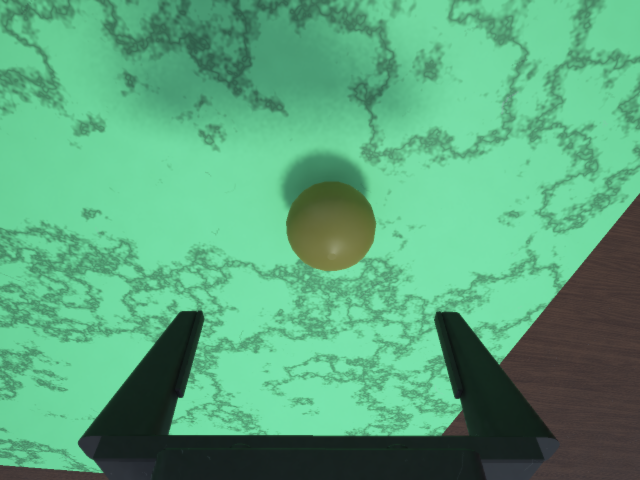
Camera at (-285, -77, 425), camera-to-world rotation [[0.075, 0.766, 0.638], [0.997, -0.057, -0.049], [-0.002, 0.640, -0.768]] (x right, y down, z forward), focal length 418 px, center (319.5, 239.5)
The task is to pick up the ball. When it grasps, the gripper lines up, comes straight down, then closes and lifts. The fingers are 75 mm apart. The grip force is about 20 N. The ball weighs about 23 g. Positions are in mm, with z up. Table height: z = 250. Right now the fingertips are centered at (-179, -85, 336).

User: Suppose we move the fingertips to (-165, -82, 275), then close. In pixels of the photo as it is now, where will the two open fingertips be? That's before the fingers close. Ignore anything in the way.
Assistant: (247, 230) and (410, 231)

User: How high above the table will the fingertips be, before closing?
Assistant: 25 mm

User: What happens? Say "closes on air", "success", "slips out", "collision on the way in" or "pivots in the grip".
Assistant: success

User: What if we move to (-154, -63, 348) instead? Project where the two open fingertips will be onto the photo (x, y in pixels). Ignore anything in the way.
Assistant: (280, 386) and (501, 386)

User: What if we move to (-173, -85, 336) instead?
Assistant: (208, 326) and (433, 327)

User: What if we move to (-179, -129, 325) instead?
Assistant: (87, 295) and (301, 296)

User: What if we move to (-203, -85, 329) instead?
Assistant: (189, 244) and (437, 245)

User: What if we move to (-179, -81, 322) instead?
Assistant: (226, 280) and (439, 281)

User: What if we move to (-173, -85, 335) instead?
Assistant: (209, 322) and (431, 323)
